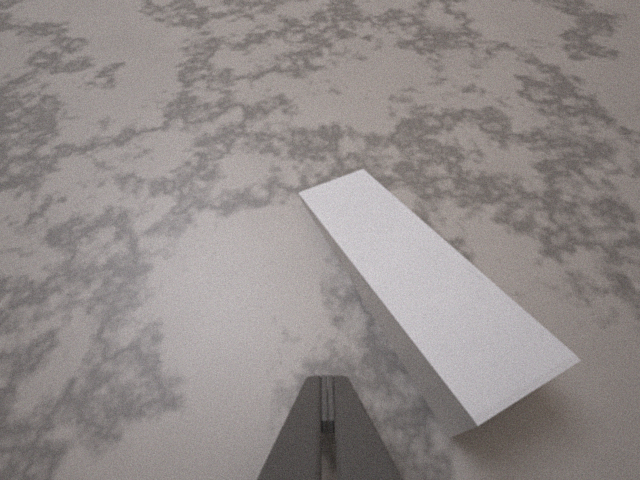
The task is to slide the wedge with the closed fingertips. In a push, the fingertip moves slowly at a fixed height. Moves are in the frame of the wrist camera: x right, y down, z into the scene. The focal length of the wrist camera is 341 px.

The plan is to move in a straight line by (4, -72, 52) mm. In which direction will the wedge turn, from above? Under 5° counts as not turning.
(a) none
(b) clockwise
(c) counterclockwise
b

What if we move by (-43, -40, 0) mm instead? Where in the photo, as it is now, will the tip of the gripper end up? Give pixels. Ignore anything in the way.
(200, 263)
